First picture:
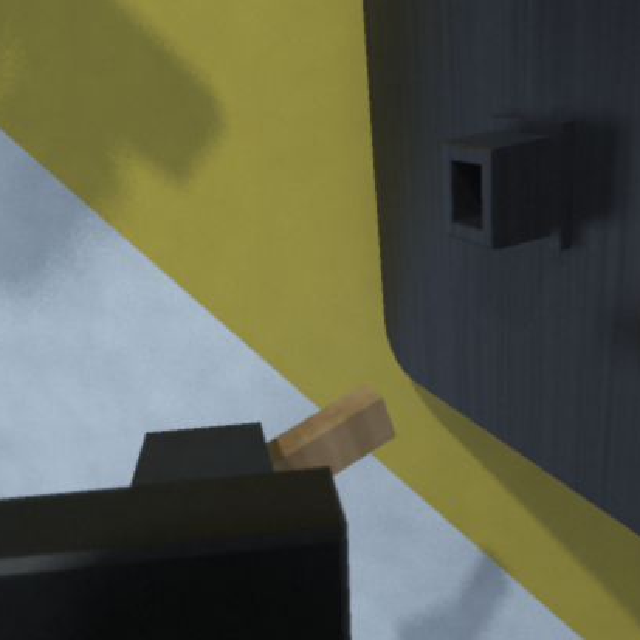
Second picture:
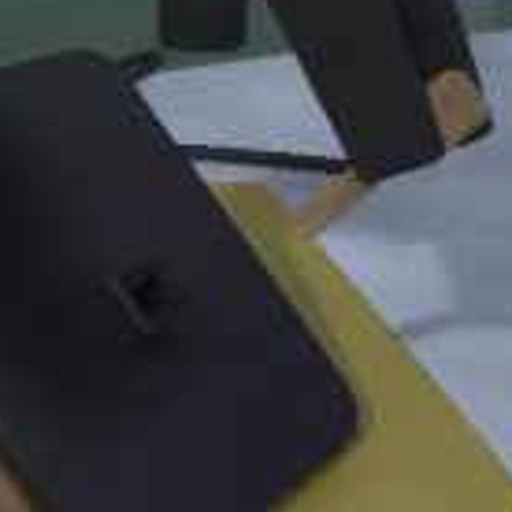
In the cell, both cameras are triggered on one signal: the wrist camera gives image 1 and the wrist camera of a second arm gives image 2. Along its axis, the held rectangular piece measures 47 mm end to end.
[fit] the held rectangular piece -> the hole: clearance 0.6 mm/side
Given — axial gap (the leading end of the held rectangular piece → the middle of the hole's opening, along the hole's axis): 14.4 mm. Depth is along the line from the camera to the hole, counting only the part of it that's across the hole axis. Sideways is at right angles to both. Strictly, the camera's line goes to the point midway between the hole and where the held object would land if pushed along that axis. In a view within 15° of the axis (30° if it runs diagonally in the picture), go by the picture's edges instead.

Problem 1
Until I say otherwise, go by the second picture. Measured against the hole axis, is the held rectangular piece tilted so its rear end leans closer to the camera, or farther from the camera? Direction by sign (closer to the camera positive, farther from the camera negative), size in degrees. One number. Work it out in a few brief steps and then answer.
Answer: Tip at [301, 227]
30 mm back along its center line: [409, 141]
If it were straight, that would be at [398, 149]
The difference has a component of 17.5 px farther from the camera
At about 2.35 px/mm, that's 17.5 / 2.35 = 7.4 mm
Its rear end leans asin(7.4 / 30) = 14° that way, so its tip points closer to the camera
So: -14
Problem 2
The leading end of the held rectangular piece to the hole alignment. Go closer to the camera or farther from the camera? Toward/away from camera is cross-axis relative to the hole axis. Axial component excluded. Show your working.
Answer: The second picture: tip at [301, 227], hole at [152, 292]
The first picture: tip at [380, 409], hole at [466, 195]
Let g be the gap along the axis, d the offset away from the second picture's camera, and s the offset downward in the second picture
s ≈ 9.6 mm
In the second picture it looks 32.6 mm out along the axis: 0.74 g + 0.67 d - 0.02 s = 32.6
In the first picture it looks 31.2 mm across the axis (down is positive): 0.99 d - 0.14 s = 31.2
Solving: g = 14.6 mm, d = 32.9 mm
So: Closer
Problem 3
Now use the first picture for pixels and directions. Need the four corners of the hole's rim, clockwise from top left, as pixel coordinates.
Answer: [451, 160], [480, 166], [481, 230], [453, 221]
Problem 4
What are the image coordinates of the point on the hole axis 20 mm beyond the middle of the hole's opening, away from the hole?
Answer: [346, 223]
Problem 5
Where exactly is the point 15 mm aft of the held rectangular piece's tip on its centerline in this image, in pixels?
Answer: [304, 456]
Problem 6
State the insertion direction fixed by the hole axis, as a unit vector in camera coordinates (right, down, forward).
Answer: [0.93, -0.24, 0.29]
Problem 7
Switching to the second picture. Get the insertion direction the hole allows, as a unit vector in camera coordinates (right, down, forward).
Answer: [-0.62, 0.38, 0.69]
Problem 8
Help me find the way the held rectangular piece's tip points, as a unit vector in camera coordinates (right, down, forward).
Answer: [-0.72, 0.50, 0.49]
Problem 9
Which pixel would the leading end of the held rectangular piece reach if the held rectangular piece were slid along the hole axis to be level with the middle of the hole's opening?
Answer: [259, 262]
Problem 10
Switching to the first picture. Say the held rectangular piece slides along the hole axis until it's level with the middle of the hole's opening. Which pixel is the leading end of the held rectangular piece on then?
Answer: [453, 385]
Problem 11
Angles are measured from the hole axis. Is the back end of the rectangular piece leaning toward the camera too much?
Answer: No
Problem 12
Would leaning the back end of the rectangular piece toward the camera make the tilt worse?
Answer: No
